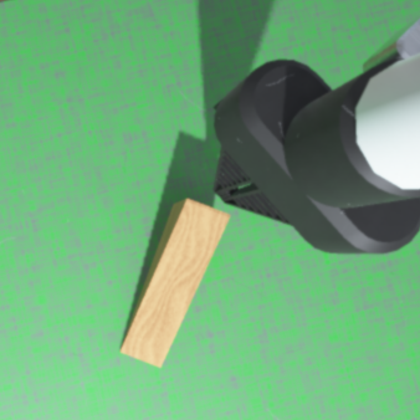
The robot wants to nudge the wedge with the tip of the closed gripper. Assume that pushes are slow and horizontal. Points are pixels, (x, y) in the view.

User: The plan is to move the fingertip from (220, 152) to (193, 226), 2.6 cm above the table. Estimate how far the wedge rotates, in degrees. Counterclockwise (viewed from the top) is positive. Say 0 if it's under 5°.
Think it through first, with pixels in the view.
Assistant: In the view, it goes mostly down.
The center of mass is at (178, 263).
The push's line passes through the center of mass.
Pushing down, through the center of mass, slides it with almost no turn.
Answer: 0
